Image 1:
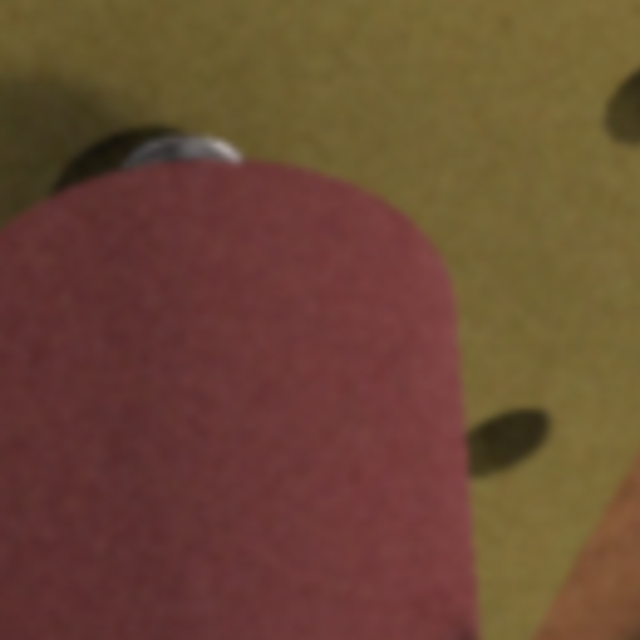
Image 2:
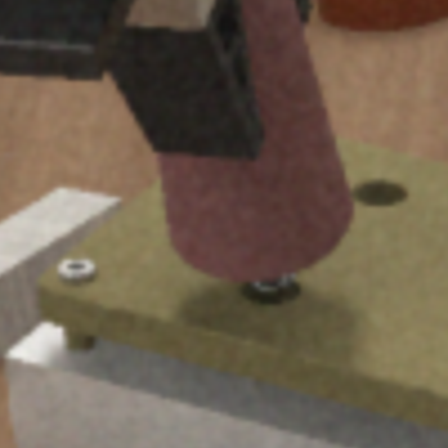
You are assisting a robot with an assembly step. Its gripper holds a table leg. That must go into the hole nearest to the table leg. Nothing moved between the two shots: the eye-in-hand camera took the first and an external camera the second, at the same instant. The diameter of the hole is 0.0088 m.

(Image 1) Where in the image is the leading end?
[182, 180]

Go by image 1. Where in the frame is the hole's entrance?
[126, 184]

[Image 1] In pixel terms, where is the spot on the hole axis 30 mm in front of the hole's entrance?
[324, 610]

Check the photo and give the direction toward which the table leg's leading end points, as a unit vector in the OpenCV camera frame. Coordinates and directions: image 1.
[-0.08, -0.85, 0.52]

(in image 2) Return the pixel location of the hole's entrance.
[270, 289]

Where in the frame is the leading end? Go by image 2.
[273, 273]

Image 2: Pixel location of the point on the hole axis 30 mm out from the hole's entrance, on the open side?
[268, 111]

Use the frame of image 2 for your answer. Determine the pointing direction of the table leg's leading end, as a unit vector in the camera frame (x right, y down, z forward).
[0.07, 0.61, 0.79]

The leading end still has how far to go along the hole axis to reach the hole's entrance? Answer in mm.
1 mm

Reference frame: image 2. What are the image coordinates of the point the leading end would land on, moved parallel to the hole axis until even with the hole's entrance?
[273, 280]

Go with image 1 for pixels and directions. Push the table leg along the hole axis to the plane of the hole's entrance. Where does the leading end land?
[174, 164]

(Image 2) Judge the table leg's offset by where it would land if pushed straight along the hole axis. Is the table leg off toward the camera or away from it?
away

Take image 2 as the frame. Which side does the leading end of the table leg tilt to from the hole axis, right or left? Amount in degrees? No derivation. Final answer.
Right, 8 deg

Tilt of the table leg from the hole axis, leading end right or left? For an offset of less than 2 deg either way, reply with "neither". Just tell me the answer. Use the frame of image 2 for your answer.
Right

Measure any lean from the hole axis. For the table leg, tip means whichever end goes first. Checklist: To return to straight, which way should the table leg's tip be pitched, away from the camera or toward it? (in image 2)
The tip should be pitched 15° toward the camera.

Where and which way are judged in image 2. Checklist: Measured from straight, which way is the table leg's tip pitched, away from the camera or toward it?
The tip is pitched 15° away from the camera.

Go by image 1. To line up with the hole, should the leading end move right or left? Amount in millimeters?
Left, 3 mm
